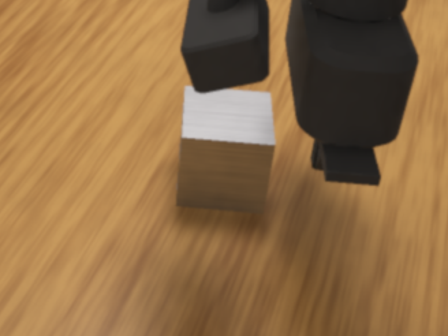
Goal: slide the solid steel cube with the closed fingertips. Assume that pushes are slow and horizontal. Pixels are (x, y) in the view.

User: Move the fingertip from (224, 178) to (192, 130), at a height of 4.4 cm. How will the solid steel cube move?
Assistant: It slides, and turns clockwise by about 30° (seen from above).
